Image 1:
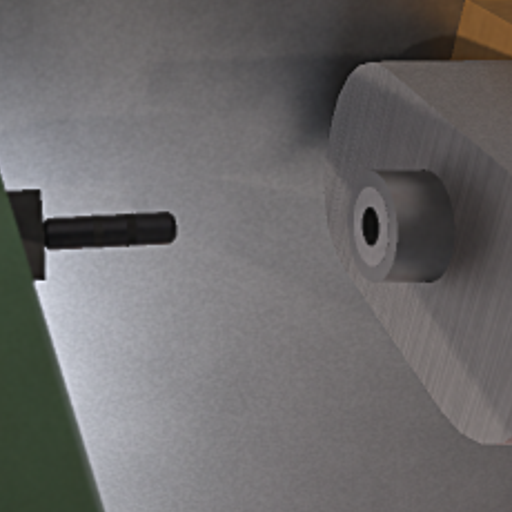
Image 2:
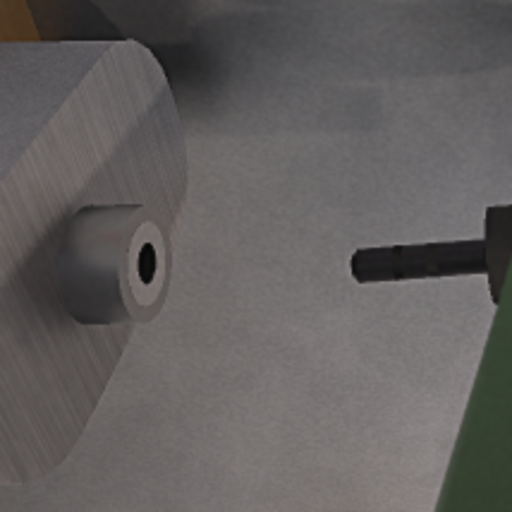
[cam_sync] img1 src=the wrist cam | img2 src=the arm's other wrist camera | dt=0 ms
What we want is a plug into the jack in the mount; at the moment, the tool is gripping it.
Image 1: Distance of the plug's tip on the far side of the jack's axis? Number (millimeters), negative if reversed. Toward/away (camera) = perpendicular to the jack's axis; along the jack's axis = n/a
-1
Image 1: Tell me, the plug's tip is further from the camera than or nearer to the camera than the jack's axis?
nearer
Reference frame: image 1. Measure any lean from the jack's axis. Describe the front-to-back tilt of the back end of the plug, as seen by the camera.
Leaning away from the camera
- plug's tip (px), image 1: x=174, y=227
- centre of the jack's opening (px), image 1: x=370, y=226
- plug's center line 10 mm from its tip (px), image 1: x=80, y=232
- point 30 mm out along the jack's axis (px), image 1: x=89, y=229
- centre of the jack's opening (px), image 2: x=146, y=263
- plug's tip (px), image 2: x=354, y=266
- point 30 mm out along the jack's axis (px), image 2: x=442, y=258
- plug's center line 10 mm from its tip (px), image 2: x=452, y=258
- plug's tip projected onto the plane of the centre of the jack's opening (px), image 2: x=146, y=269
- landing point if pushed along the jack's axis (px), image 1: x=373, y=225
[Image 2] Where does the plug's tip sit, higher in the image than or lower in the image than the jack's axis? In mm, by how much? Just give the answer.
1 mm lower
